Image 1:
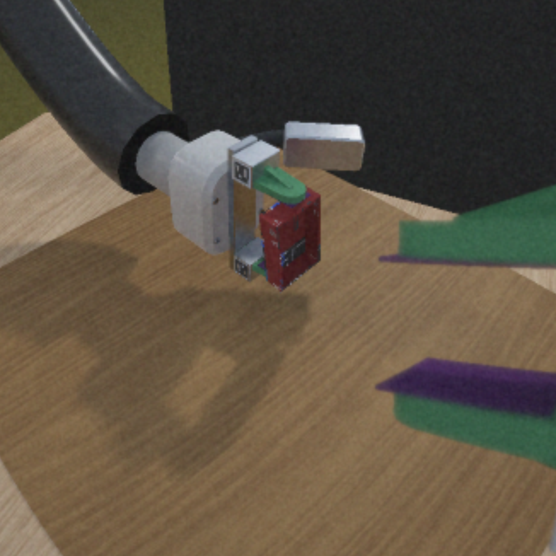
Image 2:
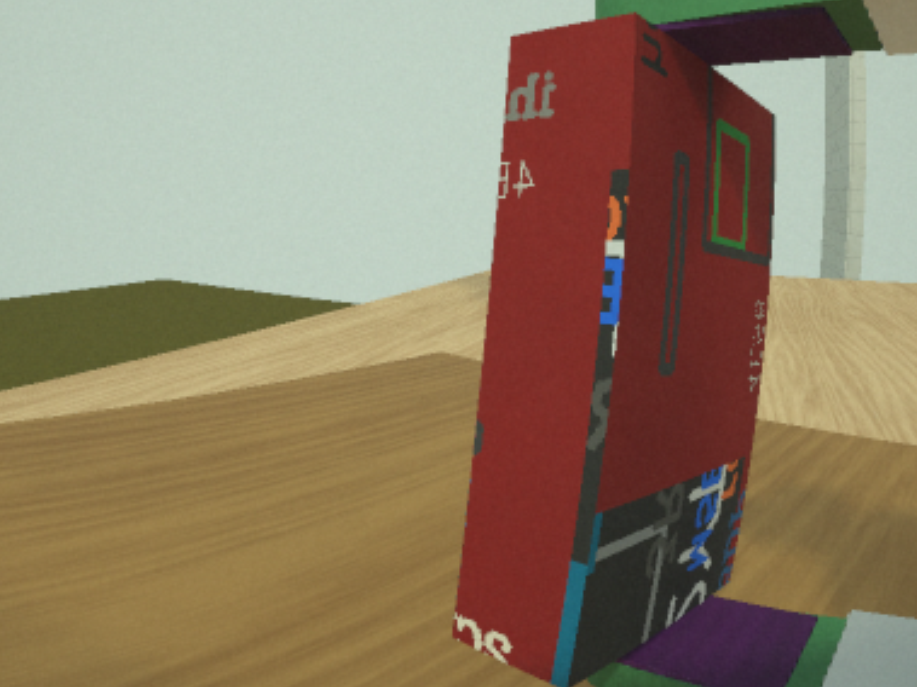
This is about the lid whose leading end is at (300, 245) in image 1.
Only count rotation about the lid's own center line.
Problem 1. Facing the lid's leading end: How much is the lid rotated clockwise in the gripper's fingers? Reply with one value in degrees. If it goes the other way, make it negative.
-8
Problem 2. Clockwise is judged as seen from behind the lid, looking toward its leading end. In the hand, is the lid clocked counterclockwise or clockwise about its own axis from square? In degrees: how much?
Clockwise, 8°
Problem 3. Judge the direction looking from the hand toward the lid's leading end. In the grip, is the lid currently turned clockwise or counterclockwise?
Clockwise
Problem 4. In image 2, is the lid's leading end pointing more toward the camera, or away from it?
Away
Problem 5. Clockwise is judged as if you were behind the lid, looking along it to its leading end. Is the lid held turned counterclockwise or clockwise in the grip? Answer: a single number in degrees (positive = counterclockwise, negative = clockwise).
-8
